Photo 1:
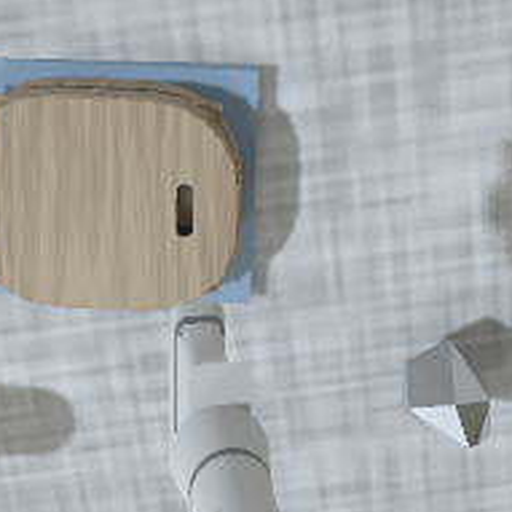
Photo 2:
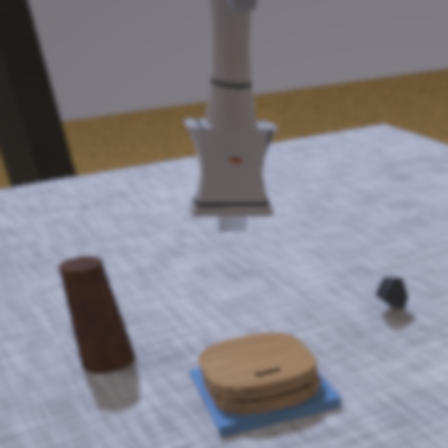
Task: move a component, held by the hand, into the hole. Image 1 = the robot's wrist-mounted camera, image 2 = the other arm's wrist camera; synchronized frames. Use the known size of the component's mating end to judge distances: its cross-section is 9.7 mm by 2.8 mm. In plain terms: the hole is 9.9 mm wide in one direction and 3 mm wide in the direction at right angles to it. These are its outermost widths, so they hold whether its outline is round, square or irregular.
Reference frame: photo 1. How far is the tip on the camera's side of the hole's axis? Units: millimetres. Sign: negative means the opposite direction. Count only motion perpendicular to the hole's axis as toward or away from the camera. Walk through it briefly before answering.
Photo 1: tip at [192, 372], hole at [184, 210]
Photo 2: tip at [232, 230], hole at [267, 372]
Let g be the gap along the axis, d the offset away from photo 1's camera, and s the offset to the right in photo 1
s ≈ 4.4 mm
In photo 1 it looks 23.2 mm out along the axis: 0.39 g + 0.92 d - 0.02 s = 23.2
In photo 2 it looks 44.5 mm out along the axis: 0.91 g - 0.05 d - 0.4 s = 44.5
Solving: g = 51.0 mm, d = 3.7 mm
So: -3.7

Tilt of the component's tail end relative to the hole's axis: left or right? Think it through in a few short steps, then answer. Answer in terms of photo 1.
Tip at [192, 372]
30 mm back along its center line: [218, 454]
If it were straight, that would be at [181, 482]
The difference has a component of 33.6 px right
At about 7.66 px/mm, that's 33.6 / 7.66 = 4.4 mm
Its tail end leans asin(4.4 / 30) = 8° that way, so its tip points left
So: Right

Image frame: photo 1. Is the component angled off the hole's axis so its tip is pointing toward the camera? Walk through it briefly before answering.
Tip at [192, 372]
30 mm back along its center line: [218, 454]
If it were straight, that would be at [181, 482]
The difference has a component of 29.3 px toward the camera
At about 6.47 px/mm, that's 29.3 / 6.47 = 4.5 mm
Its tail end leans asin(4.5 / 30) = 9° that way, so its tip points away from the camera
So: No

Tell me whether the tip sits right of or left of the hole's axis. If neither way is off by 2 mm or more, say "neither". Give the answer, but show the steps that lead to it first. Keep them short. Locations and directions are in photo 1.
Tip at [192, 372], hole at [184, 210]
Gap along the axis ≈ 50.8 mm
Pushed straight in, it lands at [206, 235]
Its miss has a component of 24.8 px right
Scale that way ≈ 5.68 px/mm
Offset = 24.8 / 5.68 = 4.4 mm
So: Right
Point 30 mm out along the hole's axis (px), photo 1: [174, 284]
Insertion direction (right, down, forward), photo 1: [0.00, -0.53, 0.85]
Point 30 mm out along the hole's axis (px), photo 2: [253, 289]
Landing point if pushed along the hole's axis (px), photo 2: [258, 379]

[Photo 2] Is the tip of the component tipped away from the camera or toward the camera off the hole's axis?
Away

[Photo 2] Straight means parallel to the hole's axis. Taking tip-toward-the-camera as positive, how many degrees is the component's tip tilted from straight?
-8 degrees
